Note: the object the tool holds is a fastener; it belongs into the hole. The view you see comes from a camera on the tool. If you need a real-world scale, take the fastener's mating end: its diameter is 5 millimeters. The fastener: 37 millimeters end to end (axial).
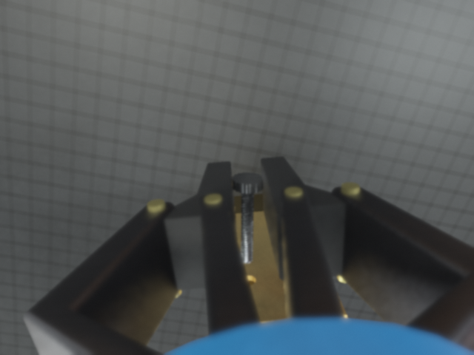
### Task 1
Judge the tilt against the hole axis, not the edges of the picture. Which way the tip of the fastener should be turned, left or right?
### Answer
It should be turned to the right.
